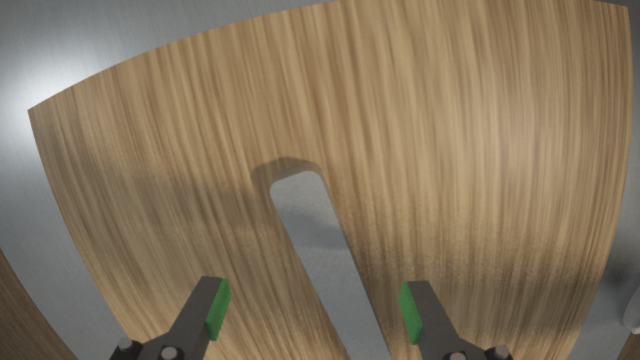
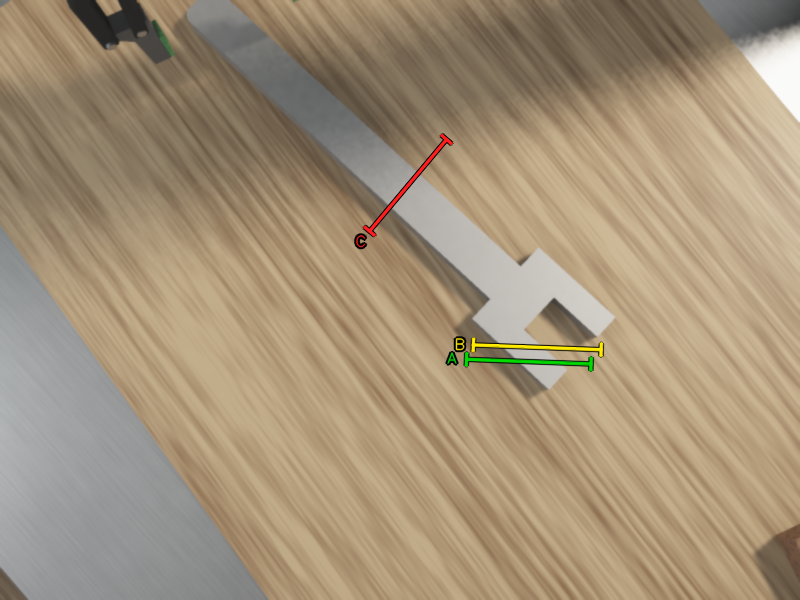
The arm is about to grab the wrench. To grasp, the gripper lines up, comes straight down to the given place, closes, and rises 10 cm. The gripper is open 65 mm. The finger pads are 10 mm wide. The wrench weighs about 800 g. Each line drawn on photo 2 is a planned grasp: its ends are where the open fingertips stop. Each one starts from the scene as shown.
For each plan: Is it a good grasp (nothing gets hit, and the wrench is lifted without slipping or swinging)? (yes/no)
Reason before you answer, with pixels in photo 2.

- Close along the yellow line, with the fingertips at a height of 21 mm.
Open fingertips: (473, 344) and (601, 349)
Way in: clear.
Between the pads: nothing. They close 7 mm short of it.
Answer: no

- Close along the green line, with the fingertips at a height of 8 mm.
Open fingertips: (466, 359) and (591, 363)
Way in: clear.
The fingers overlap it by 6 mm from their tips.
Width at the pads: 31 mm
Once gripped, the pads press on it about 25° from head-on.
Weight: about 800 g
Center of mass: (403, 191), 115 mm horizontally from the middle of where it's gripped
That's more twist than the pads can resist.
Answer: no
